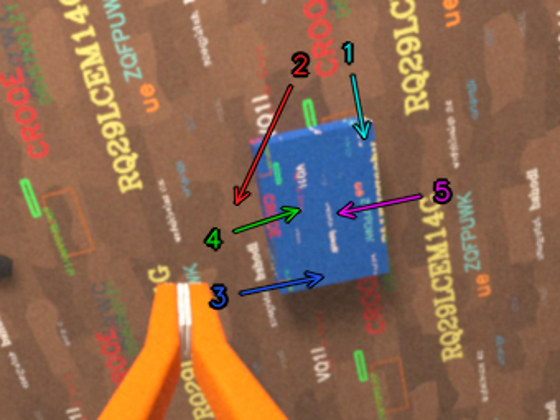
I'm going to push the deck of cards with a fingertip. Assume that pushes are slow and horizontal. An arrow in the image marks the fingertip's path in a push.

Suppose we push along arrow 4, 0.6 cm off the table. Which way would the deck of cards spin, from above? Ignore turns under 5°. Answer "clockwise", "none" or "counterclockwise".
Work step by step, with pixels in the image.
The push goes from (234, 231) to (297, 210).
In the image, it goes mostly right.
The center of mass is at (319, 206).
The push's line passes through the center of mass.
Pushing right, through the center of mass, slides it with almost no turn.
Answer: none
